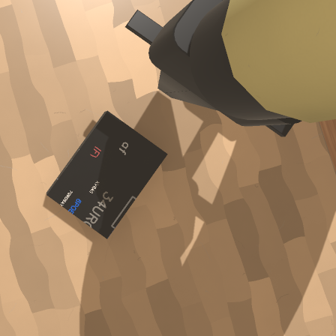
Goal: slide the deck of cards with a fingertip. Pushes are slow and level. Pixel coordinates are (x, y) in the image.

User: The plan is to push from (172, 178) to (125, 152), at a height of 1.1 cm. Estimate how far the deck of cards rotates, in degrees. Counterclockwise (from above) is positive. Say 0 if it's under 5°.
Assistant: 28
